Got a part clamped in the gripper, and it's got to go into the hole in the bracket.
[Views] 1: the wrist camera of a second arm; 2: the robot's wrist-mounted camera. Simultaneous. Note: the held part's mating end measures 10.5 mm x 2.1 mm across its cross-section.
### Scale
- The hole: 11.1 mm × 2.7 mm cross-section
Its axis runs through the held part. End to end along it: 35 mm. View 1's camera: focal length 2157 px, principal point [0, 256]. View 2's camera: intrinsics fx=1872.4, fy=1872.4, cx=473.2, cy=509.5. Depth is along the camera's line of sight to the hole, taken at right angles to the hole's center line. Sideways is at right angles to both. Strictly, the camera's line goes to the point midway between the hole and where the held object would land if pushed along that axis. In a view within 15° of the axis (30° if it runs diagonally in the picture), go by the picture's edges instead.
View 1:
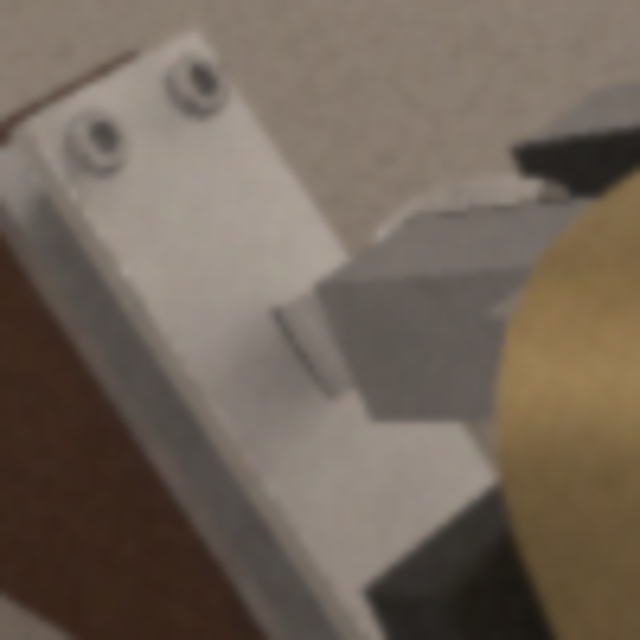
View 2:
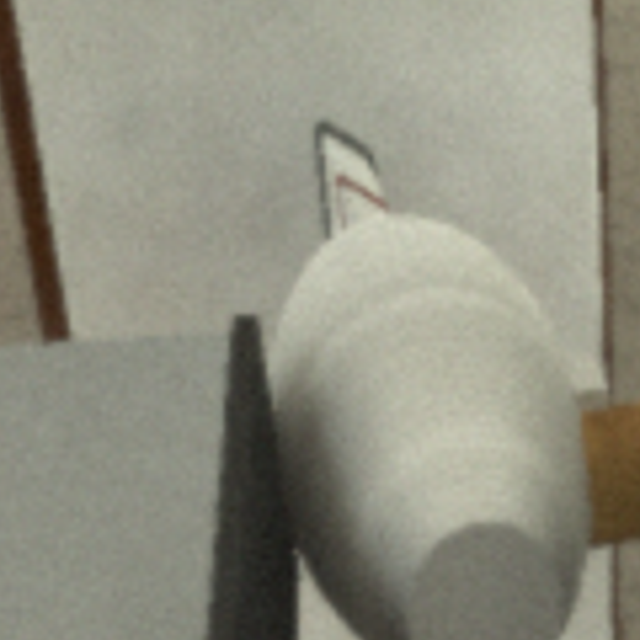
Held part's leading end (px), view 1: [310, 349]
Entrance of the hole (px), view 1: [308, 350]
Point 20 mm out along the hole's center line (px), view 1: [437, 275]
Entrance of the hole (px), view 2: [352, 231]
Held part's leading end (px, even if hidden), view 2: [353, 234]
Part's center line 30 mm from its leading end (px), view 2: [460, 540]
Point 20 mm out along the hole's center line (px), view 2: [396, 396]
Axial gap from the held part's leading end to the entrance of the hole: 0.3 mm
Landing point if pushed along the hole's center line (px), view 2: [352, 232]
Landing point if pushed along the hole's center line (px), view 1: [308, 350]

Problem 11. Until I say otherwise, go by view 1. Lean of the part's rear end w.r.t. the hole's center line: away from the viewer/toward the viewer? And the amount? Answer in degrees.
Away, 2°

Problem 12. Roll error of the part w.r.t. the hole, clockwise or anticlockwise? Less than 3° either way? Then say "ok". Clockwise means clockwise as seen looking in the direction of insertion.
ok

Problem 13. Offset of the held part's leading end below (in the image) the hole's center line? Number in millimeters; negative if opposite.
0.1

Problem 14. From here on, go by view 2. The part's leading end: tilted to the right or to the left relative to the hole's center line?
Left
